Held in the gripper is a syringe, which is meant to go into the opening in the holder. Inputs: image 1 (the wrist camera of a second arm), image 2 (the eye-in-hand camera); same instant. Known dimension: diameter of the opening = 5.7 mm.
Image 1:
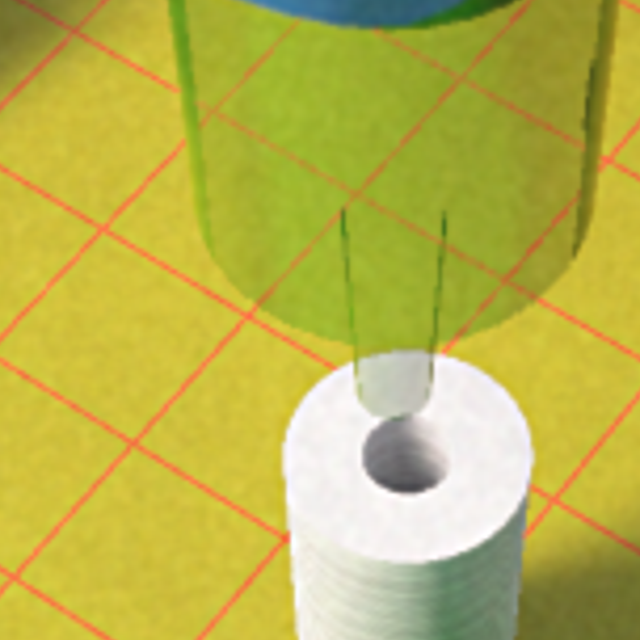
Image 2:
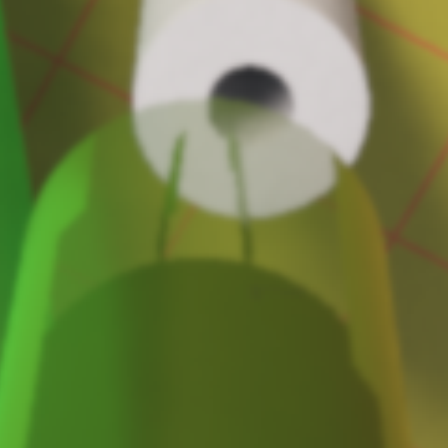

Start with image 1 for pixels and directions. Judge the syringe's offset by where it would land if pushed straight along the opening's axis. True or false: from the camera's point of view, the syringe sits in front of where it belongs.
True
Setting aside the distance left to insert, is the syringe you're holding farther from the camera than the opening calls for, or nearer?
Nearer
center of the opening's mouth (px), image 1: (407, 454)
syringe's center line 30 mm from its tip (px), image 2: (201, 376)
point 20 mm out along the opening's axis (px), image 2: (253, 227)
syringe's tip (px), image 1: (394, 389)
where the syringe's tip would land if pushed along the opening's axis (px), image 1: (394, 491)
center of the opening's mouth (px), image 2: (250, 106)
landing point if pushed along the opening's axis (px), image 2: (208, 98)
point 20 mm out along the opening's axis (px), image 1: (410, 235)
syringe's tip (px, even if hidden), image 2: (207, 156)
